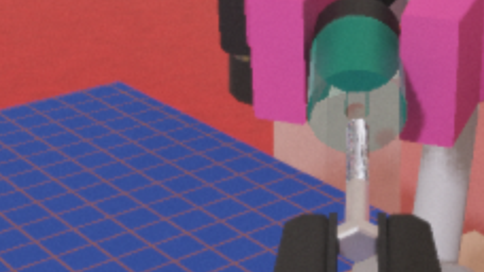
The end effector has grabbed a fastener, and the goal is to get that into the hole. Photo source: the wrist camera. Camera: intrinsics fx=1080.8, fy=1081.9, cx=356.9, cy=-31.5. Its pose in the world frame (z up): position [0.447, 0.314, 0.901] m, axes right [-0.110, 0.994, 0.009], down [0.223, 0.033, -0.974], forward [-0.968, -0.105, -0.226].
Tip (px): (357, 126)
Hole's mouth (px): (356, 112)
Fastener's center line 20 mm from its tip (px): (357, 223)
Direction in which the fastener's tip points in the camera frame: [0.00, -0.44, 0.90]
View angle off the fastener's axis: 35°
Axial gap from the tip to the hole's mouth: 12.7 mm
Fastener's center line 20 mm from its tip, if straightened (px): (357, 222)
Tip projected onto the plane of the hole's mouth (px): (357, 77)

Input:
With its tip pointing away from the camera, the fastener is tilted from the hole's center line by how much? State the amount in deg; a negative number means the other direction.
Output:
0

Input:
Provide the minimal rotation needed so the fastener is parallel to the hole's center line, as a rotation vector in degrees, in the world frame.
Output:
[0, 0, 0]

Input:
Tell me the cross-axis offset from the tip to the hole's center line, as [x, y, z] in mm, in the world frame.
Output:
[-1.4, -0.2, -6.0]

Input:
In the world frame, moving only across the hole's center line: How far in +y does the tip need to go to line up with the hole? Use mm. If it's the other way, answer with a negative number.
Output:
-0.2

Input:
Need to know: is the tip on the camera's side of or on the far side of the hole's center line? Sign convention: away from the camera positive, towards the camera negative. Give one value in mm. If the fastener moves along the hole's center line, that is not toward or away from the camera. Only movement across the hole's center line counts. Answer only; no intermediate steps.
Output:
-6.2

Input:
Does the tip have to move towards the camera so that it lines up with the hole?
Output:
No
